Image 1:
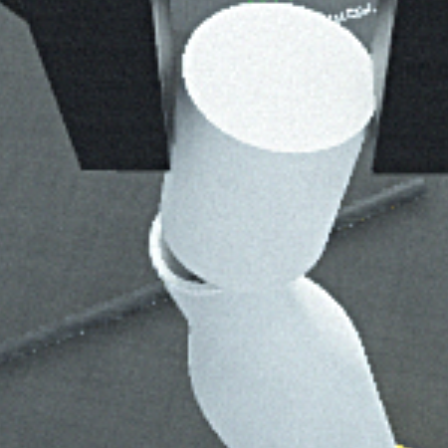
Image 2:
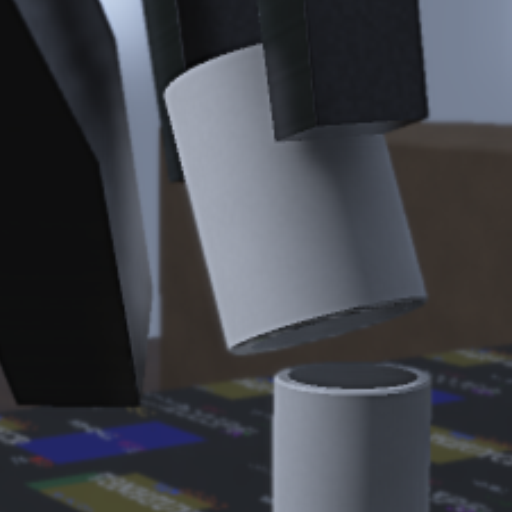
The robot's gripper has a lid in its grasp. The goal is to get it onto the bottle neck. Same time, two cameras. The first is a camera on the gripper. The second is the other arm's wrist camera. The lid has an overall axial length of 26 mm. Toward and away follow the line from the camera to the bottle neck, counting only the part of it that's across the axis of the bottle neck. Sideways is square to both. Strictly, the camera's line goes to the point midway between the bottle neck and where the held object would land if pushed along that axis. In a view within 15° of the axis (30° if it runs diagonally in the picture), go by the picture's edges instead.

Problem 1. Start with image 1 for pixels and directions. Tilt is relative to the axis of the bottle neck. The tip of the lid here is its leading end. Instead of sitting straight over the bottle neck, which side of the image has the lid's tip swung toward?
Left

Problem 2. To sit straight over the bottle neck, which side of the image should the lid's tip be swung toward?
Right

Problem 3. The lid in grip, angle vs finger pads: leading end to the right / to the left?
left

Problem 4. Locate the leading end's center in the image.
(244, 218)

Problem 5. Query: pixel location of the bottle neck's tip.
(207, 236)

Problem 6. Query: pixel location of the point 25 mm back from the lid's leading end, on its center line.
(279, 82)

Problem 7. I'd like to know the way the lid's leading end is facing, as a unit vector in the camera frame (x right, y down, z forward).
[-0.18, 0.64, 0.75]

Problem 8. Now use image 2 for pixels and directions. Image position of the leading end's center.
(329, 328)

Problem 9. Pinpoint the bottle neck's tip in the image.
(353, 375)

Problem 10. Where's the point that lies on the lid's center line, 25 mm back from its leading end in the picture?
(266, 86)

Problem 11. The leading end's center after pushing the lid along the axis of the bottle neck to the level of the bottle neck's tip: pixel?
(328, 365)

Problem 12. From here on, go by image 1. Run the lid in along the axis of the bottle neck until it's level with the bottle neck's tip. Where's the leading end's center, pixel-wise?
(250, 232)

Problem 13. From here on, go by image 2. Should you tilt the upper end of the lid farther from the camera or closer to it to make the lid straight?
closer

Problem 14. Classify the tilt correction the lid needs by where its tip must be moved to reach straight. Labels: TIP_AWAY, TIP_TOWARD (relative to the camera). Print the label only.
TIP_AWAY

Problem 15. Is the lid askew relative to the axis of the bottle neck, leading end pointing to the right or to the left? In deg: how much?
right, 15°

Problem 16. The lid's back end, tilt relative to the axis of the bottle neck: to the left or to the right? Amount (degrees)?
left, 15°
